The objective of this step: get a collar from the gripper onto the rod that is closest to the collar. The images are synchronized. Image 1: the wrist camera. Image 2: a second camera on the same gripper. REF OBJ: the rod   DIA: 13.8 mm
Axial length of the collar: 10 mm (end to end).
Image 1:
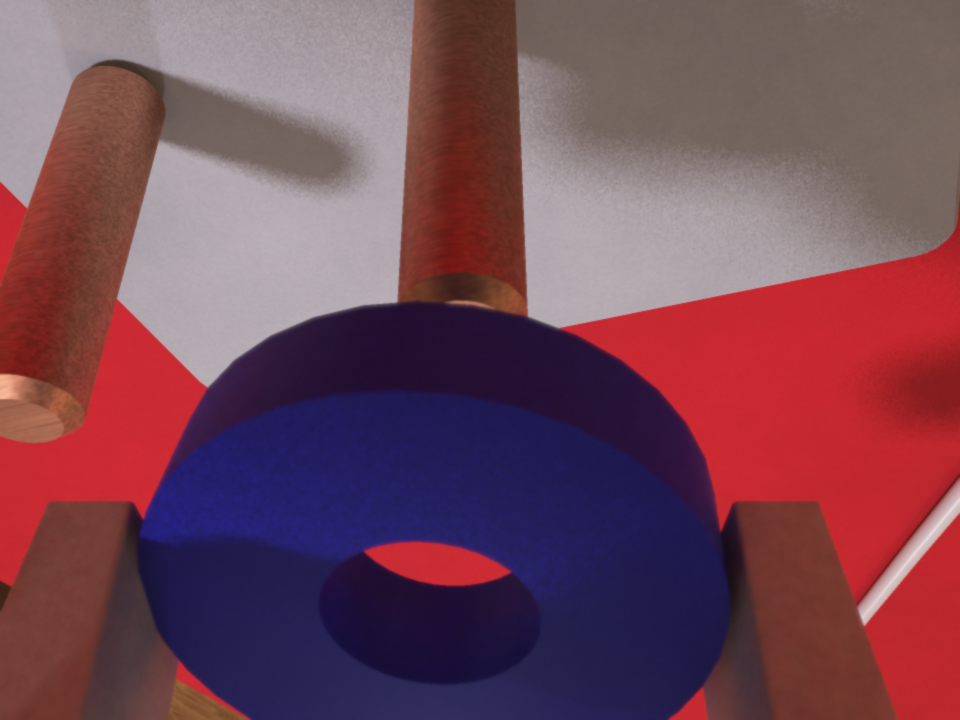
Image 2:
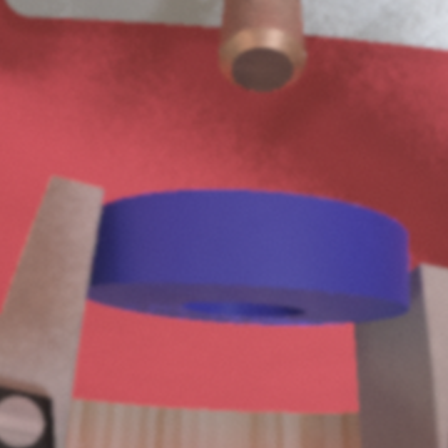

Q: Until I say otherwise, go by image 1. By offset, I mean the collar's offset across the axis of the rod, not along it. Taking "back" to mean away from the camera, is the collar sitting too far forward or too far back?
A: too far forward
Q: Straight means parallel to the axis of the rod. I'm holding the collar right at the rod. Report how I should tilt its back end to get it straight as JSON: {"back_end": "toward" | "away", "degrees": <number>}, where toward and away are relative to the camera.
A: {"back_end": "away", "degrees": 17}
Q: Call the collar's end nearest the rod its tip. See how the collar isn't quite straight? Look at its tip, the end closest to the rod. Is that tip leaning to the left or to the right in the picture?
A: Right
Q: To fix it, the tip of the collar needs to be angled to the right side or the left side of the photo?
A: It needs to be angled to the left side.
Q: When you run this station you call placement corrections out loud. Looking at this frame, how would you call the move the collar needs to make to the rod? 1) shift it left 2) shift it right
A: 2
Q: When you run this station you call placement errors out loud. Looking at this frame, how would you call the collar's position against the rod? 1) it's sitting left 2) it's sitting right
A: 1
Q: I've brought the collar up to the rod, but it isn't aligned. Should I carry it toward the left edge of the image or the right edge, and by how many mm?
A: The right edge, 1 mm
